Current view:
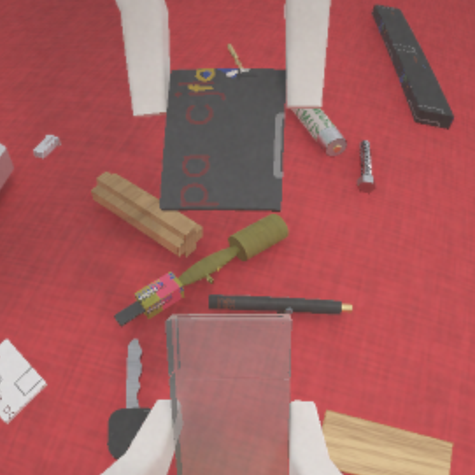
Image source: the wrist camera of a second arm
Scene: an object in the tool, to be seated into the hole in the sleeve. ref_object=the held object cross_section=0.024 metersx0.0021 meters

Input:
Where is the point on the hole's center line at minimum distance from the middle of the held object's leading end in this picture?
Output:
(227, 210)
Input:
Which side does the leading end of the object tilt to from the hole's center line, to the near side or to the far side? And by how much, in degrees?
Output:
Near side, 12°
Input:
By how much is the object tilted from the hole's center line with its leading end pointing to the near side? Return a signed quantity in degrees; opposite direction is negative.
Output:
12
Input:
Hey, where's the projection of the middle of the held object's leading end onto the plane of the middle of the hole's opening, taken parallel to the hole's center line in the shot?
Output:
(221, 327)
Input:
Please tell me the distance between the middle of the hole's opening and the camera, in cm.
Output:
11.2 cm
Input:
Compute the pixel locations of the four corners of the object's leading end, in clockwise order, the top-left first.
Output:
(159, 209), (281, 209), (281, 212), (161, 211)
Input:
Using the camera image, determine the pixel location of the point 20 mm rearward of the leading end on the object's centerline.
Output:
(225, 118)
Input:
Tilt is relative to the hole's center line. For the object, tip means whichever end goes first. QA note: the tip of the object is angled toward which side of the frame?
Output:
Left
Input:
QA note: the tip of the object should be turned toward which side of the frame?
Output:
Right
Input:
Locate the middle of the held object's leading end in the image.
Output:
(220, 209)
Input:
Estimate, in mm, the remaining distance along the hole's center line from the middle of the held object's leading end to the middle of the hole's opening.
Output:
24.1 mm
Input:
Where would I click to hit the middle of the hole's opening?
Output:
(229, 316)
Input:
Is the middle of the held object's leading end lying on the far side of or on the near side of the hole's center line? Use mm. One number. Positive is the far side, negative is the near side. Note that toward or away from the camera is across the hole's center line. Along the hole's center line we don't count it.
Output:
-10.8
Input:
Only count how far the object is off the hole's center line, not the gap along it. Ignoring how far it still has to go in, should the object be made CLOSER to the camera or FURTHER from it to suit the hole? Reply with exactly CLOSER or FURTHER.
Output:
FURTHER
